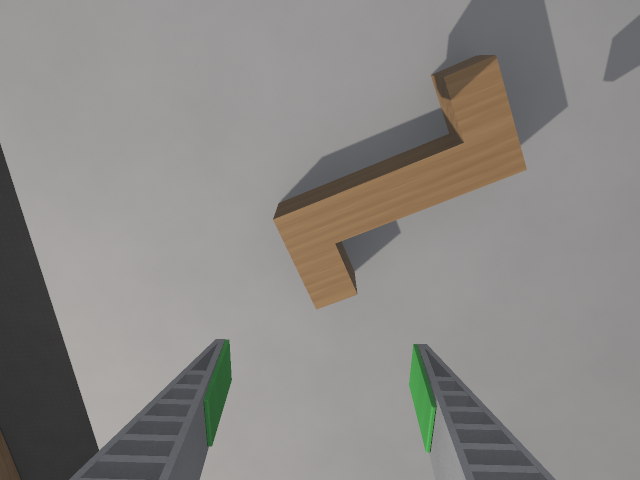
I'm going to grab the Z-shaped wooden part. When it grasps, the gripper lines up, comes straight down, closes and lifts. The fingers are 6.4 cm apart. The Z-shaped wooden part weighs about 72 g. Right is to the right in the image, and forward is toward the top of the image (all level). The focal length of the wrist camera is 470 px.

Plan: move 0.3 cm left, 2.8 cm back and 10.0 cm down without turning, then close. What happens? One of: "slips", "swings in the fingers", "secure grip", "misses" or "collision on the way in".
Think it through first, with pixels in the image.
Open fingertips: (262, 296) and (373, 299)
Their height above the table: 0.5 cm
Way in: clear.
The fingers overlap it by 2.3 cm from their tips.
They meet a corner or a slope.
That's too steep for friction to hold.
Answer: slips
